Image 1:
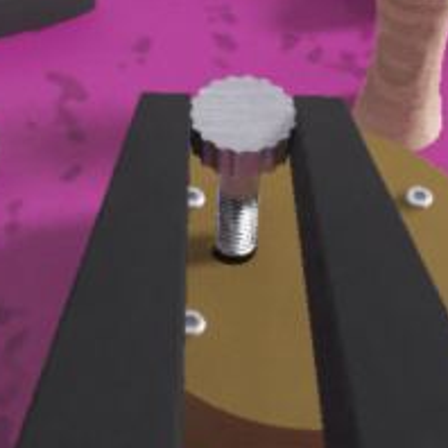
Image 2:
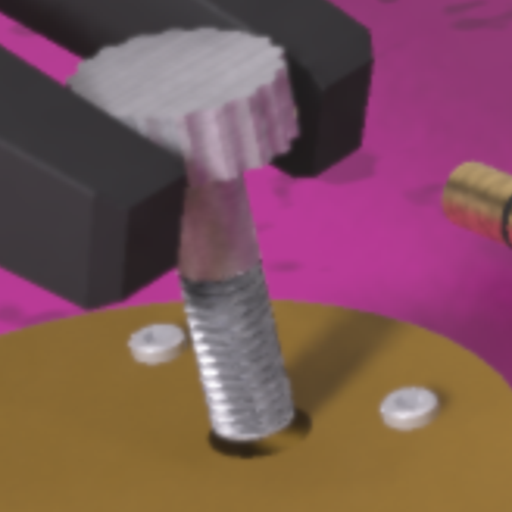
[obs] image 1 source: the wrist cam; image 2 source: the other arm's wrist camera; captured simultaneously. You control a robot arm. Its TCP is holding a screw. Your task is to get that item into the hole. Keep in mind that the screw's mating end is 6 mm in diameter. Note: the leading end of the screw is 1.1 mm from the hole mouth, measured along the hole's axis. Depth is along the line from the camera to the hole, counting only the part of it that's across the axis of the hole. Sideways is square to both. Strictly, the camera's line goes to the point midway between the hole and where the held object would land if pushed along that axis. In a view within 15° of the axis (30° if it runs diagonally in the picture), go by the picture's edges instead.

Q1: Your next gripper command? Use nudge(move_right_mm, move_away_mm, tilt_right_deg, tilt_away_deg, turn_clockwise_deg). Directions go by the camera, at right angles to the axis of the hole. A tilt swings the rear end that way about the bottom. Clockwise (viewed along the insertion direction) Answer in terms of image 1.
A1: nudge(-0.3, 0.0, 0, 0, 0)

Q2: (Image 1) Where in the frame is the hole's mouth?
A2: (232,245)

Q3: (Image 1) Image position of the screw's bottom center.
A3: (235,241)

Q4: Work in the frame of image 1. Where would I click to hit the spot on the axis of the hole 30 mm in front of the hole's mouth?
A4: (241,105)

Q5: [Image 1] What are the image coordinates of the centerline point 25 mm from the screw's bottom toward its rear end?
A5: (242,126)

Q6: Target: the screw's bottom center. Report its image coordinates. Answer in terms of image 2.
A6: (254,420)

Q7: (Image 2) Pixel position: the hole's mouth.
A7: (260,430)

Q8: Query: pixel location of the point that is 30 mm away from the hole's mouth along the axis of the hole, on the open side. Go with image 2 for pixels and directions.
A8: (175,52)

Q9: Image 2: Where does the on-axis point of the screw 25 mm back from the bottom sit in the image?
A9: (183,107)

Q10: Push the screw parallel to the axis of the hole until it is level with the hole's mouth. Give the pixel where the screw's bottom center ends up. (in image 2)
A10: (256,432)

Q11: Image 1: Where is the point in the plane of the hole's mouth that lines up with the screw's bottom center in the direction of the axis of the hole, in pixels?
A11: (234,246)
